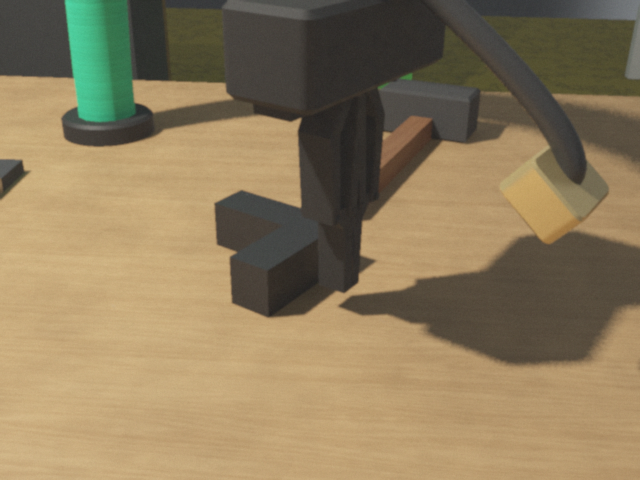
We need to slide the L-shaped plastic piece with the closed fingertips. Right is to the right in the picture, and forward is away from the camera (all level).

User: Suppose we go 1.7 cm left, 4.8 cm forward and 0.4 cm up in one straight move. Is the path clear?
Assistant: No
